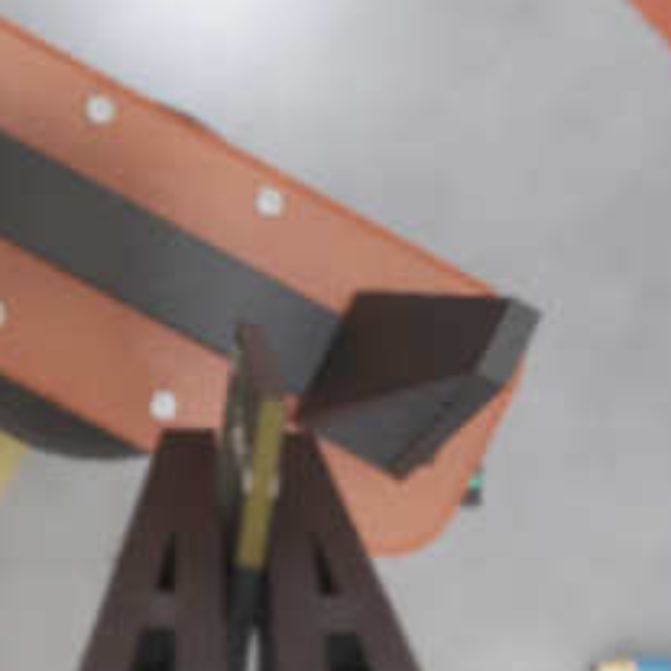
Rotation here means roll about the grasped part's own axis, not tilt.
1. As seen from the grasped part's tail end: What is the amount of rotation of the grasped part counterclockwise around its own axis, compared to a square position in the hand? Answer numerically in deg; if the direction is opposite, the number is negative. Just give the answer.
-6
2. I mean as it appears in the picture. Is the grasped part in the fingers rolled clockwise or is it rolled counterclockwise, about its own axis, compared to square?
clockwise
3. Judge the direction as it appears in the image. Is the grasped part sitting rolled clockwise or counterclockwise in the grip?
clockwise
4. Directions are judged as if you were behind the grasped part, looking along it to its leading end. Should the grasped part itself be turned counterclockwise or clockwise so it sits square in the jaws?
counterclockwise
